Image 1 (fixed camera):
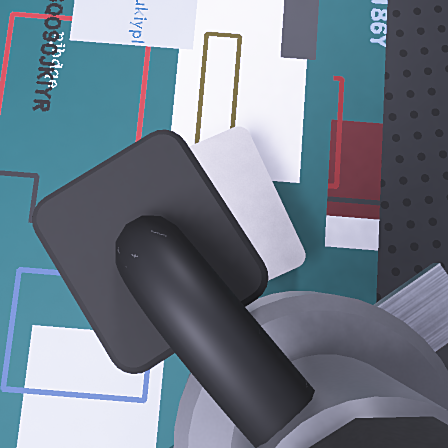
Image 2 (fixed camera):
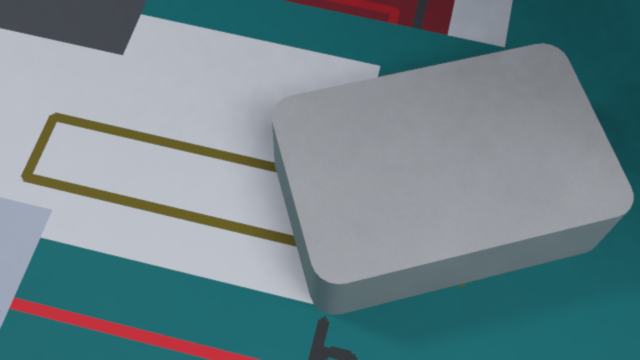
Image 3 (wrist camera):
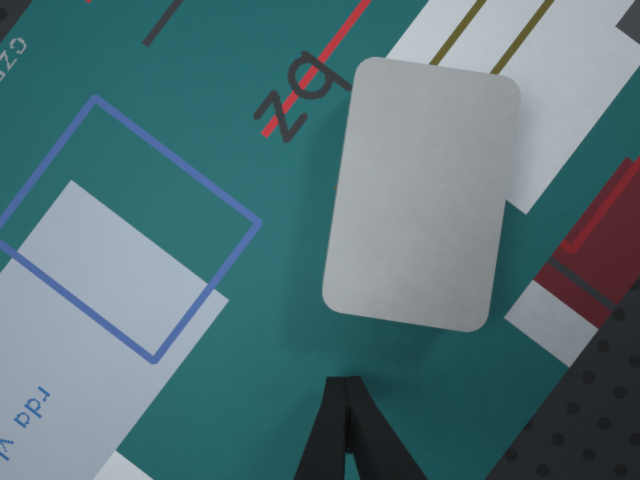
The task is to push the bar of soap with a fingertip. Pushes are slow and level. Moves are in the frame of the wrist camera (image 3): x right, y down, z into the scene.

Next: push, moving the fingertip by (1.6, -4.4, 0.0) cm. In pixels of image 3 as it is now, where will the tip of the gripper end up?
(386, 282)

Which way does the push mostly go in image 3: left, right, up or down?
up

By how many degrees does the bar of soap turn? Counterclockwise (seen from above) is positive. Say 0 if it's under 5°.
0
